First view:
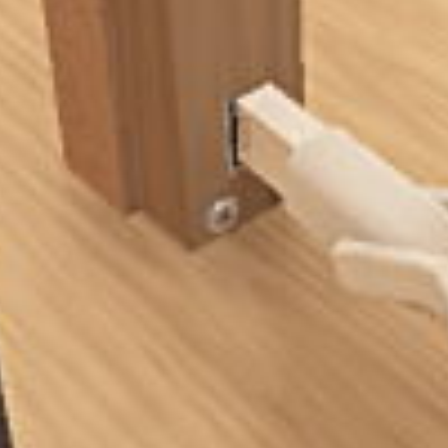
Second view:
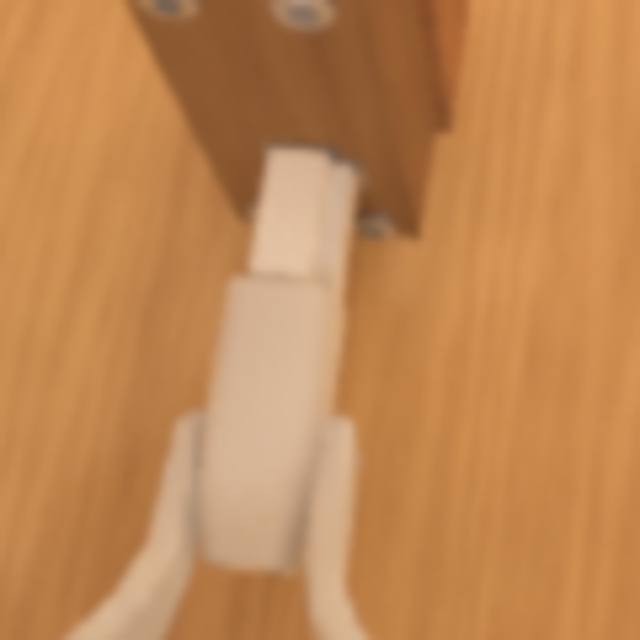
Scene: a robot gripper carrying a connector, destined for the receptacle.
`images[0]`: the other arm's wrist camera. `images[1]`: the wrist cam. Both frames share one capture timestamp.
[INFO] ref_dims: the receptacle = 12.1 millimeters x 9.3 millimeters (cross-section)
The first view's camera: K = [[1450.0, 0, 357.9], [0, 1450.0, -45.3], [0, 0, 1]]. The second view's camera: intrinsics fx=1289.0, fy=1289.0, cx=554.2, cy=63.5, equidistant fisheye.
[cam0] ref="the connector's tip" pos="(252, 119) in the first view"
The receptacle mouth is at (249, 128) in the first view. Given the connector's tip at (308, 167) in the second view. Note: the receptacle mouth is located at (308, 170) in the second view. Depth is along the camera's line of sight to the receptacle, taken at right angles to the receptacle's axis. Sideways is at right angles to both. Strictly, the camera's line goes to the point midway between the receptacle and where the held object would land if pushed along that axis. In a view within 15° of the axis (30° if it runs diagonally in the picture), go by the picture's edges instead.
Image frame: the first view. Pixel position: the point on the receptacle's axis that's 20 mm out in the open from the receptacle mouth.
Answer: (330, 188)
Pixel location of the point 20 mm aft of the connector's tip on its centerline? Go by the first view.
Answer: (334, 186)
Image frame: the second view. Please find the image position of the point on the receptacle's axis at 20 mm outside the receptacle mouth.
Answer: (279, 332)
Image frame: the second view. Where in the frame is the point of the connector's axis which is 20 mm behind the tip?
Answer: (282, 335)
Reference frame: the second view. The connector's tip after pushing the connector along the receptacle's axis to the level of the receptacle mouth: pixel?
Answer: (309, 164)
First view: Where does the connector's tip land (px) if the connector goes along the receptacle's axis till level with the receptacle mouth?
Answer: (250, 118)
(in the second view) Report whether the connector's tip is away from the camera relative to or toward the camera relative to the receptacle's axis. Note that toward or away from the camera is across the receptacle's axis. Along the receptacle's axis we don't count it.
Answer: Toward
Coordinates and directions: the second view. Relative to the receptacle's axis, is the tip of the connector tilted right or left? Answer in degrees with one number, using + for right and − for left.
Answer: -1
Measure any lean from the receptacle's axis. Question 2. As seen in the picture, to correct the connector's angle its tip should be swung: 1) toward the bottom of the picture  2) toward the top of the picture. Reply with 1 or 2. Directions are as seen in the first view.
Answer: 1
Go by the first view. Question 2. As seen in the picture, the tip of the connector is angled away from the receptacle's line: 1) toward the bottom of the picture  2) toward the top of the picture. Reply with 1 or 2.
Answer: 2
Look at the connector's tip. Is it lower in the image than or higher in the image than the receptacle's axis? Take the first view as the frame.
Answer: Higher
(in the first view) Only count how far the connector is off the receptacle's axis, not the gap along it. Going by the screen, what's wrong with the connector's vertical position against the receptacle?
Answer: It's high
